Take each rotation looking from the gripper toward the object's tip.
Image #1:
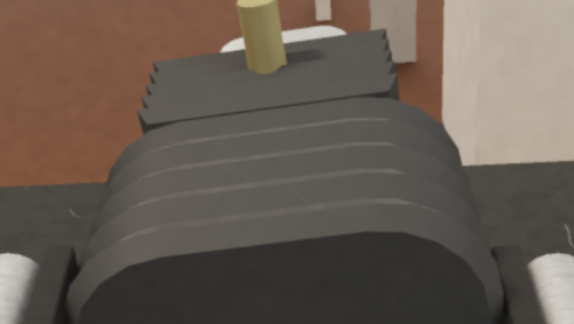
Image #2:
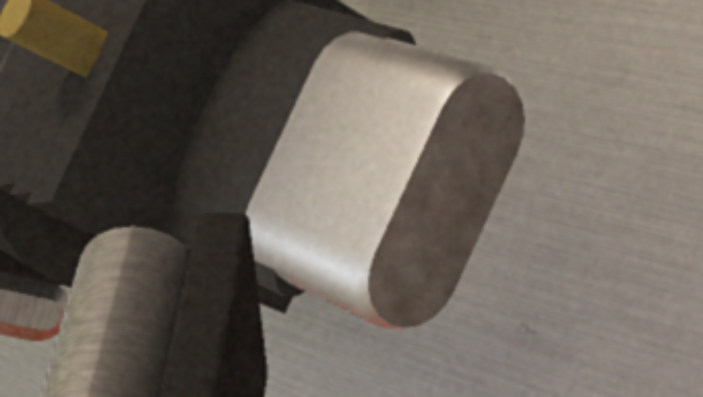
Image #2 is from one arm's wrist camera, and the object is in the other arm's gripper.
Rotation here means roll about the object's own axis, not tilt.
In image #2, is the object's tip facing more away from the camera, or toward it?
toward
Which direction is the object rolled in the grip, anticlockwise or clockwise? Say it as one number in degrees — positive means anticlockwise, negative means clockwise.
+9
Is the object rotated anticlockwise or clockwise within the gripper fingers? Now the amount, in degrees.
anticlockwise, 9°
